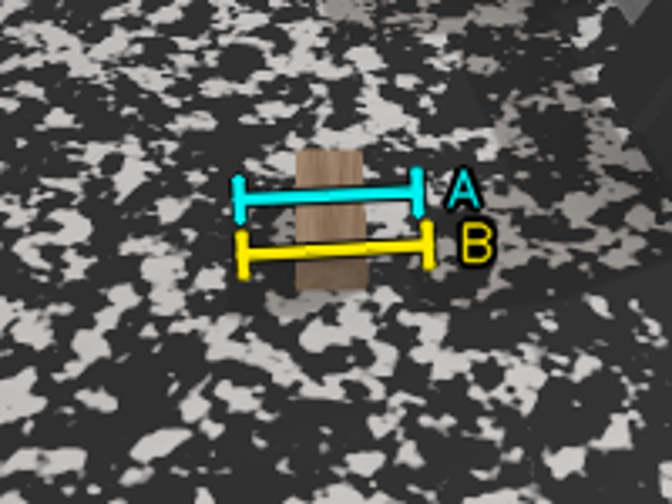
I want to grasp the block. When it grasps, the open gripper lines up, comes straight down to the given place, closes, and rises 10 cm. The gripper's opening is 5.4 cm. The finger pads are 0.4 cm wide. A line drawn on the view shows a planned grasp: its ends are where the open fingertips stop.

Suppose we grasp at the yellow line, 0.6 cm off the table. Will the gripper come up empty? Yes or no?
No
